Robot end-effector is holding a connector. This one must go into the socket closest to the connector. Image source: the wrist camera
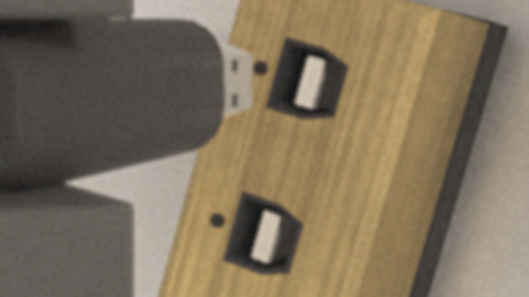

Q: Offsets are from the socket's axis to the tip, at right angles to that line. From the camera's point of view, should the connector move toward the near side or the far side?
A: Toward the far side.

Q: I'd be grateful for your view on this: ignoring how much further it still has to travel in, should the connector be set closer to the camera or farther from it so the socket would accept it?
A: farther

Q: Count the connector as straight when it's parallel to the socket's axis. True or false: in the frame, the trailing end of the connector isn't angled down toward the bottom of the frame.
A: False

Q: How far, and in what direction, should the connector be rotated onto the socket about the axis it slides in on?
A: 15 degrees clockwise

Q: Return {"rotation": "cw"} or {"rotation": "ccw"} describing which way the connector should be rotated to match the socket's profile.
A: {"rotation": "cw"}

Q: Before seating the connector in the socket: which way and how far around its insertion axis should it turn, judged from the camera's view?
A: clockwise 15°
